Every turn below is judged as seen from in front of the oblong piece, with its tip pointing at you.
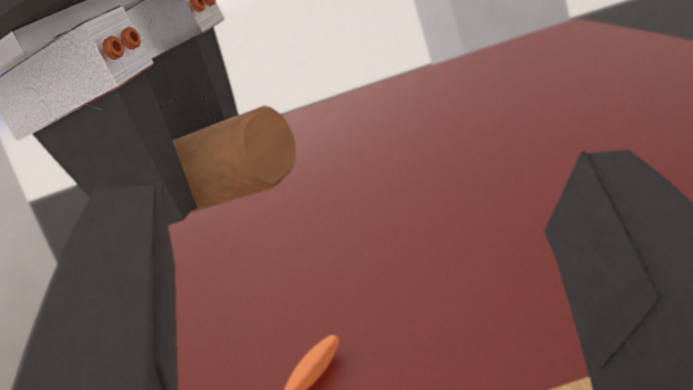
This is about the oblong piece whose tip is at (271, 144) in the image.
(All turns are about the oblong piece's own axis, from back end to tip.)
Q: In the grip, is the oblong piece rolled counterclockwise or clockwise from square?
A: Clockwise

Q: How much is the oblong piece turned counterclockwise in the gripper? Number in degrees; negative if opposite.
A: -5
